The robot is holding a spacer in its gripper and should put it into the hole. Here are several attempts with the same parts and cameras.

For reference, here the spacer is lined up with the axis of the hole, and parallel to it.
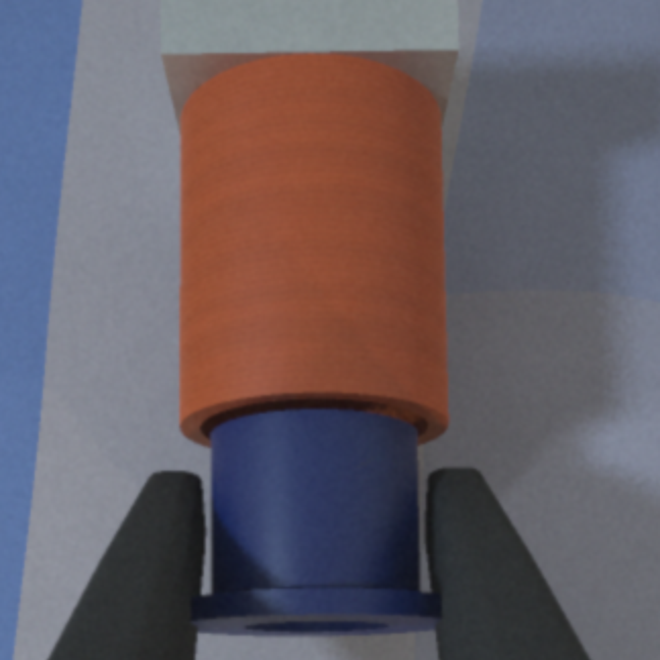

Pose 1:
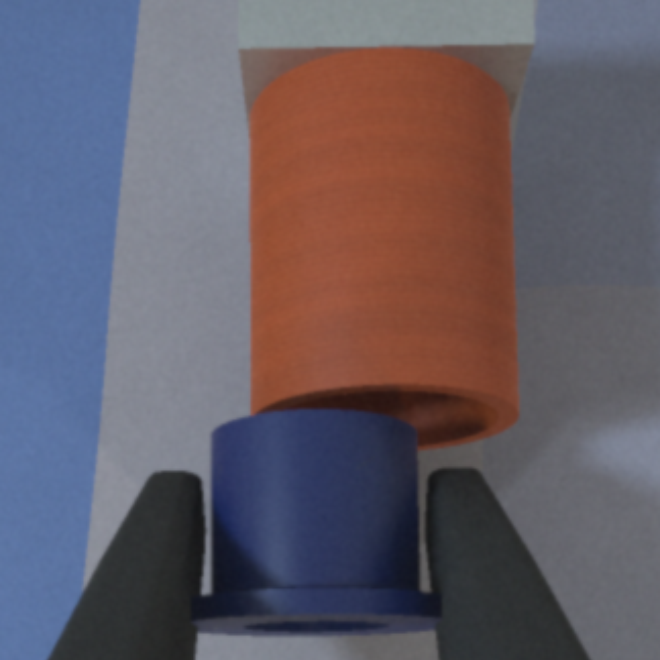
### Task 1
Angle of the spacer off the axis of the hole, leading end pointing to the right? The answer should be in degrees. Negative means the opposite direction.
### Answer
0

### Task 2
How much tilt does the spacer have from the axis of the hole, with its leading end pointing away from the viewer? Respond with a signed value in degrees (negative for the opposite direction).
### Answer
0
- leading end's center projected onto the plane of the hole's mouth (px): [314, 421]

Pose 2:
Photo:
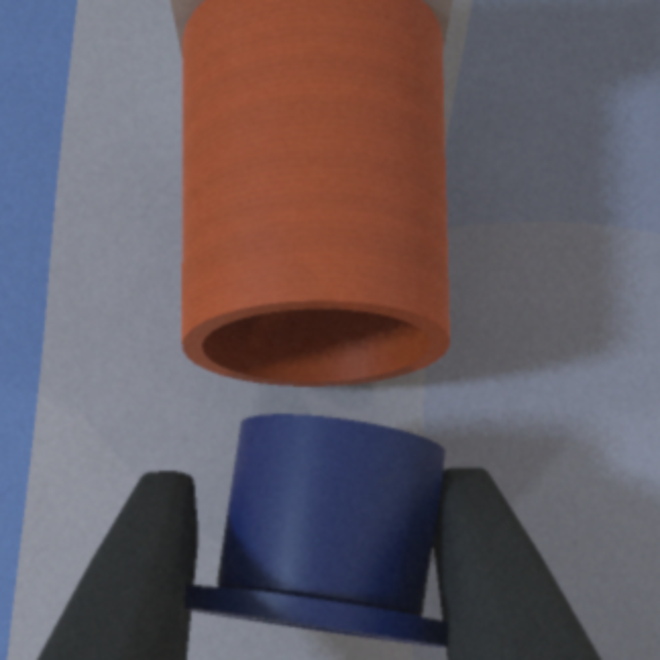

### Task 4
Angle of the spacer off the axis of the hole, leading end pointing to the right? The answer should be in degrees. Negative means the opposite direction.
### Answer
9

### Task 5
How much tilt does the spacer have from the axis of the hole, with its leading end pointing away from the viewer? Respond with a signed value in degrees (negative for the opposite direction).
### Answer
-3
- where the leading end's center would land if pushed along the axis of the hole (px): [341, 349]

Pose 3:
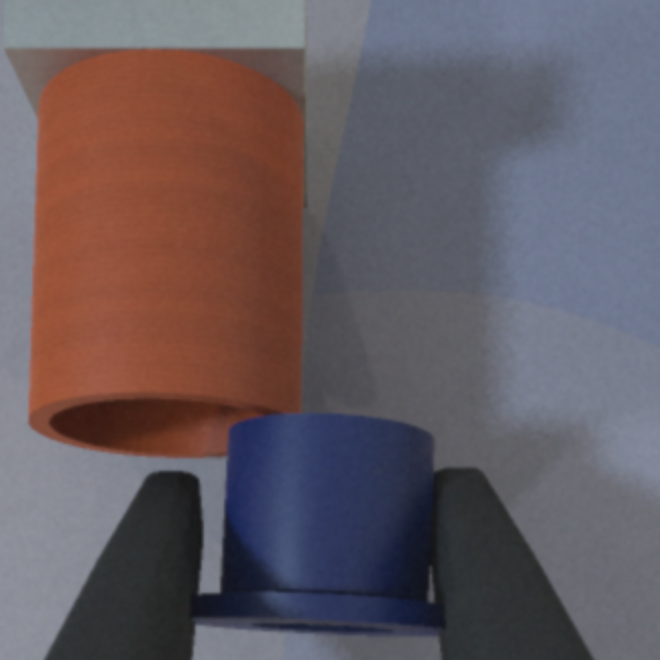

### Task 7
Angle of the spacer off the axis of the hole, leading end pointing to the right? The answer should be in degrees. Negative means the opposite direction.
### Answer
2

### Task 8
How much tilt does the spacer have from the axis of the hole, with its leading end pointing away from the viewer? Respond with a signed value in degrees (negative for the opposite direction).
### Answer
-1
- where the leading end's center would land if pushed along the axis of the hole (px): [331, 431]

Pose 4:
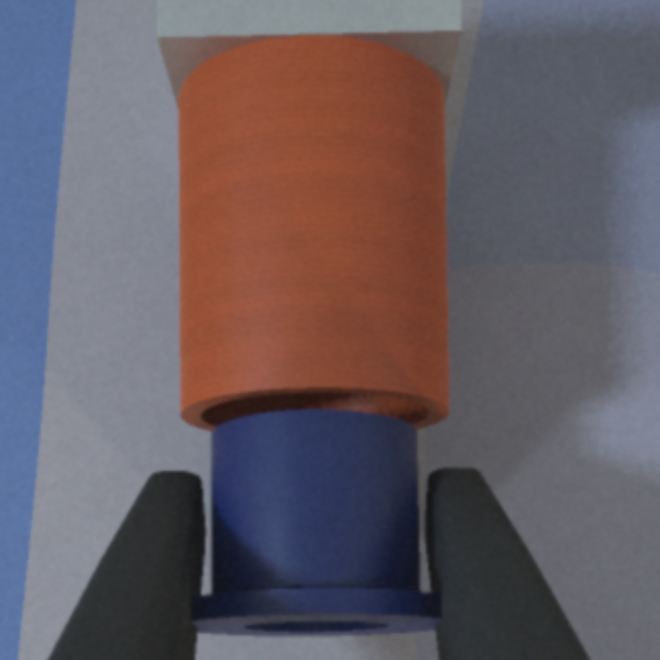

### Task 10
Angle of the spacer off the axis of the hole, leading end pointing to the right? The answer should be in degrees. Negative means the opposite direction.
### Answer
0

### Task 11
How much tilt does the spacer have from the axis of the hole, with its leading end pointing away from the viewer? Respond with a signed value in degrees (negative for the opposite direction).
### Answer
4
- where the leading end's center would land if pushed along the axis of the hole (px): [313, 416]

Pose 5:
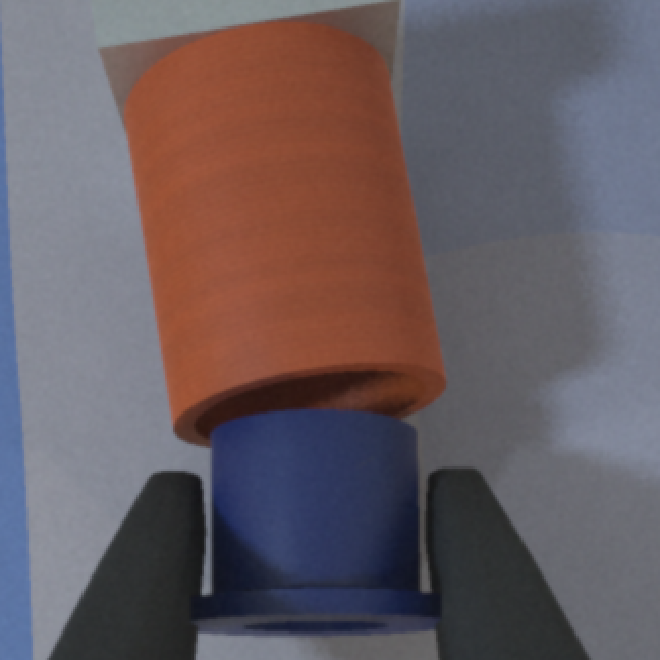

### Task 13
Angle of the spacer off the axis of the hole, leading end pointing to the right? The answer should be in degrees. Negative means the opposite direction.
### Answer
9
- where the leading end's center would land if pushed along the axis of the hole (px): [311, 419]

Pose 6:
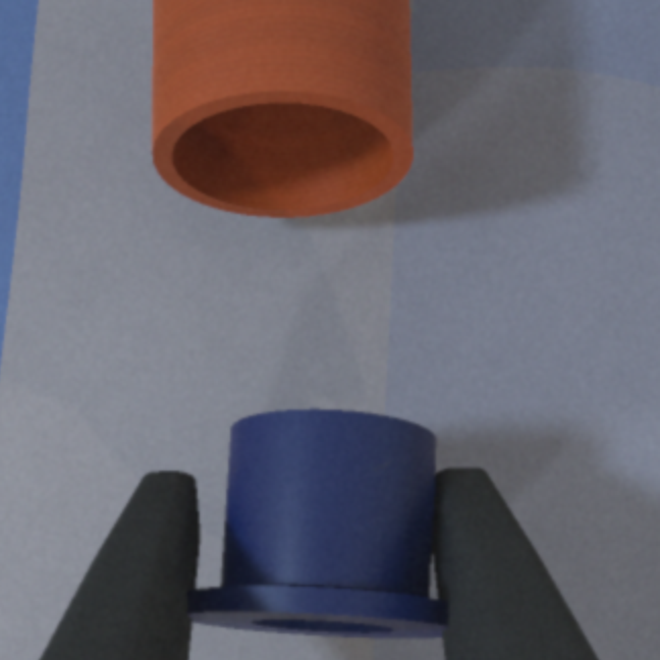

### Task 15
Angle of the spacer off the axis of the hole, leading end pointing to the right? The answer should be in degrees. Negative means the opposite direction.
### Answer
4

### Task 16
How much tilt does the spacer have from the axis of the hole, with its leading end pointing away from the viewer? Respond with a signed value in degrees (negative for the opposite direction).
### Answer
0
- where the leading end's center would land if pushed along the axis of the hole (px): [329, 159]

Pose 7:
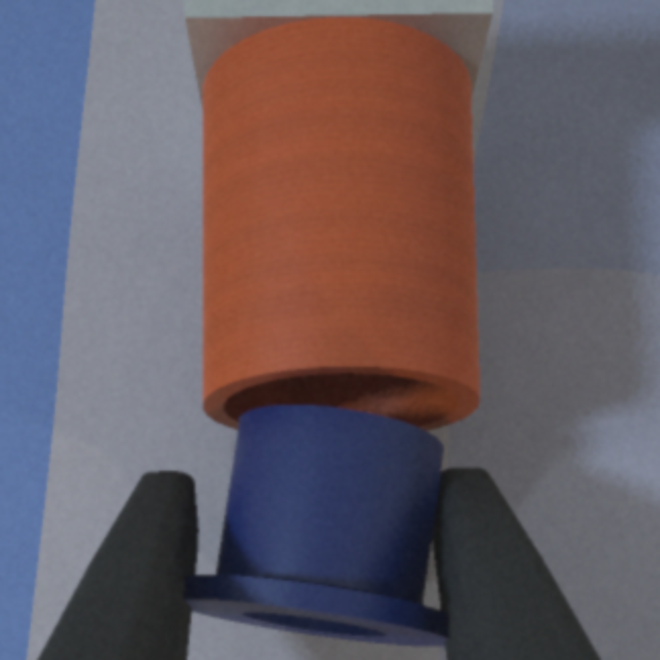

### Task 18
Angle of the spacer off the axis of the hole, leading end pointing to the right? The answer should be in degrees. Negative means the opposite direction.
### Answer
9

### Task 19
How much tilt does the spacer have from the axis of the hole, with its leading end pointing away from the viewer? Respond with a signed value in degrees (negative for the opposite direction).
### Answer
1
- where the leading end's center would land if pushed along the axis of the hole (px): [341, 417]
